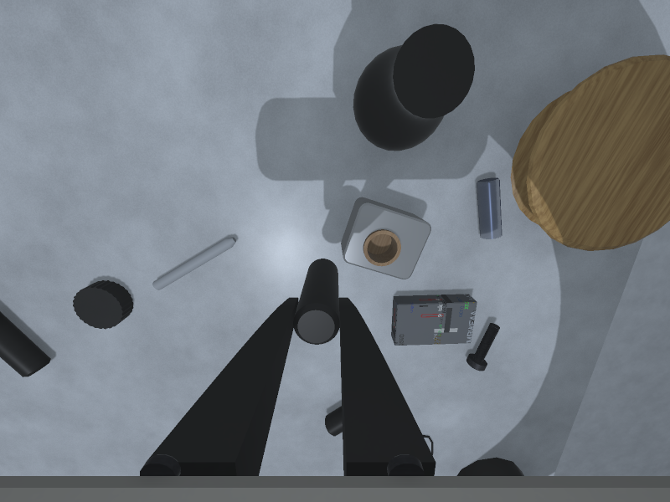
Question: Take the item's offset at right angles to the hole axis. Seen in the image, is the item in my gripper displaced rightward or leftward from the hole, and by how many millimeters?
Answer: Leftward, 39 mm
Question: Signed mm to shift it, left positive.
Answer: -39 mm
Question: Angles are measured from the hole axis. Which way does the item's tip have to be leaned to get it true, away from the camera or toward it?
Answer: Toward
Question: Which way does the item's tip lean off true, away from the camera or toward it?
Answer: Away
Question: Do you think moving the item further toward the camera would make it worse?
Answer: No
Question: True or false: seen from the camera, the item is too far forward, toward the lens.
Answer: False
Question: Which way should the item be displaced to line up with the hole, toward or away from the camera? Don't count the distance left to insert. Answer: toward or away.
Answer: toward
